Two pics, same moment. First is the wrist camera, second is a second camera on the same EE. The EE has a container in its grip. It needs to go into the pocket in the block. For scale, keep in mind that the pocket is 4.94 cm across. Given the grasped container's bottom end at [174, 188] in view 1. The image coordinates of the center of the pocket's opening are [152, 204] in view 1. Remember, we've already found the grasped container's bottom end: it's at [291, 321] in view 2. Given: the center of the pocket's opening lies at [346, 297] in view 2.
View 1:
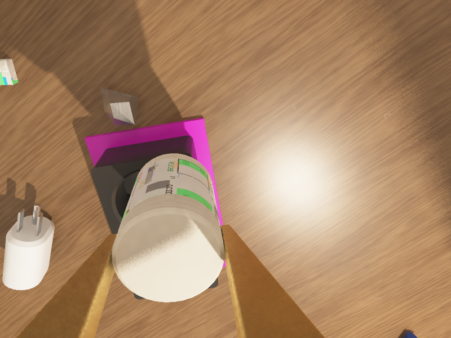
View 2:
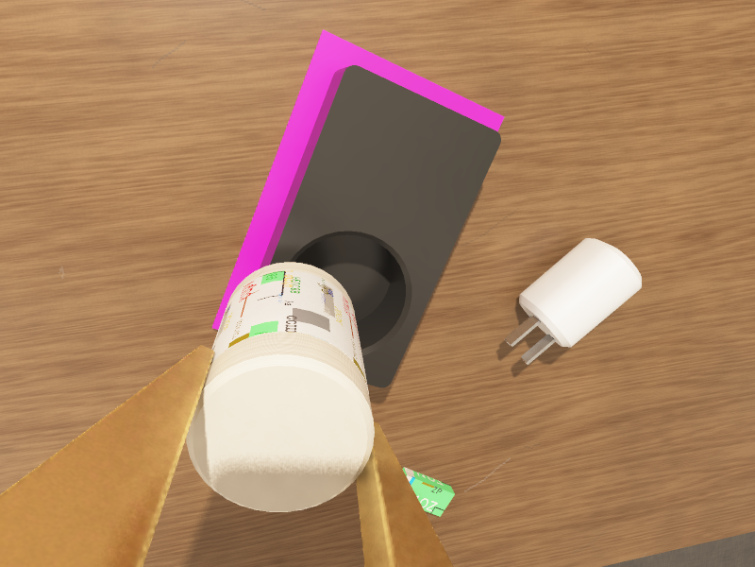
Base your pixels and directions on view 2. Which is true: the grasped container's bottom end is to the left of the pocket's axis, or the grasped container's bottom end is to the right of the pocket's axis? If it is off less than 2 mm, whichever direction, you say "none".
left
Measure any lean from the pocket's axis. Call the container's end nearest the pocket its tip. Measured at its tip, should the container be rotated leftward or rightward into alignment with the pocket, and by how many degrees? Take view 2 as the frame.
Leftward, 5°
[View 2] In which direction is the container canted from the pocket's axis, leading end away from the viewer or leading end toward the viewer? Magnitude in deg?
toward, 2°
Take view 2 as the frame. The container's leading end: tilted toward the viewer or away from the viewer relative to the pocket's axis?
toward
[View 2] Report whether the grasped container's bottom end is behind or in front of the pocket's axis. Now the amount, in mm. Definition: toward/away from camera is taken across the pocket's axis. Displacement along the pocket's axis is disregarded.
0 mm
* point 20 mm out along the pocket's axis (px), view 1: [148, 220]
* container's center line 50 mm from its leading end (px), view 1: [171, 229]
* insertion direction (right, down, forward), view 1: [-0.06, -0.42, 0.90]
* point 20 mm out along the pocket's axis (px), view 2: [353, 315]
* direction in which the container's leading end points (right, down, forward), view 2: [-0.11, -0.35, 0.93]
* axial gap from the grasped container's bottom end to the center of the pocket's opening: 9 mm
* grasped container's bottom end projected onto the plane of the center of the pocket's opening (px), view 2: [290, 312]
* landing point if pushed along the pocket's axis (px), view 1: [175, 182]
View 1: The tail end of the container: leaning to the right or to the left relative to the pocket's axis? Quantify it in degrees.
right, 1°
